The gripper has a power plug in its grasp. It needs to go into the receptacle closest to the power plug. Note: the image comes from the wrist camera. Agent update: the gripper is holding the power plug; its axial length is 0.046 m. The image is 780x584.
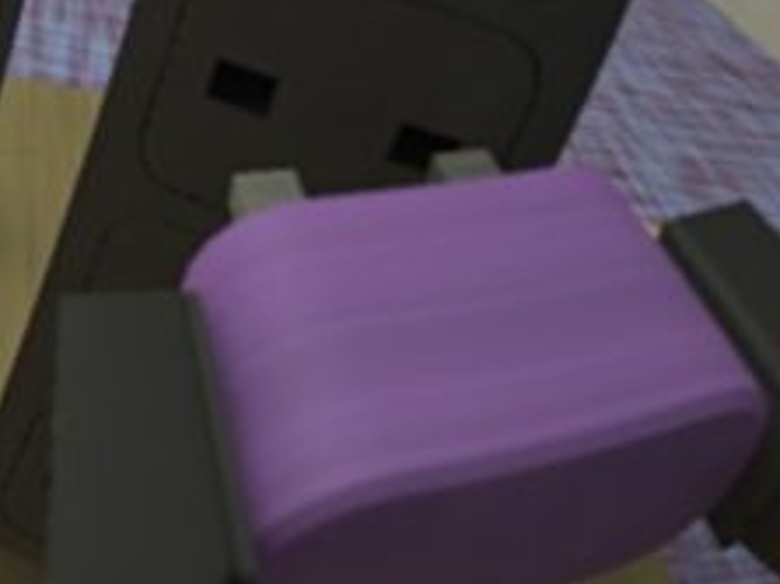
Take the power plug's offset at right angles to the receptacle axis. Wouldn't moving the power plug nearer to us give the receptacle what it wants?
Yes
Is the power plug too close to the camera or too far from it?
Too far
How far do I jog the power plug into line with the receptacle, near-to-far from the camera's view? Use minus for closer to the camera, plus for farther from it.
-2.3 mm
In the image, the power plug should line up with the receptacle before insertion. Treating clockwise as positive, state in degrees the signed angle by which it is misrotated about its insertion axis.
-12.6°
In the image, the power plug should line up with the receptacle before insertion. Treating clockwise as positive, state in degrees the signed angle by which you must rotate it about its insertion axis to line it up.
+12.6°
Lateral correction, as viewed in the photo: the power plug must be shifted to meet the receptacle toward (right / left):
Left
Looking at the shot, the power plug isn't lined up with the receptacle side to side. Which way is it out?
Right
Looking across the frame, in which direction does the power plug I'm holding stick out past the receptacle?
To the right.
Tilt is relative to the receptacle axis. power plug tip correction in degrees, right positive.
23.8
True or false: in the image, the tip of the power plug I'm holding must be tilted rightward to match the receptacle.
True
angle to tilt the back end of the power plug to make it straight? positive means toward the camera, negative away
+8.0°
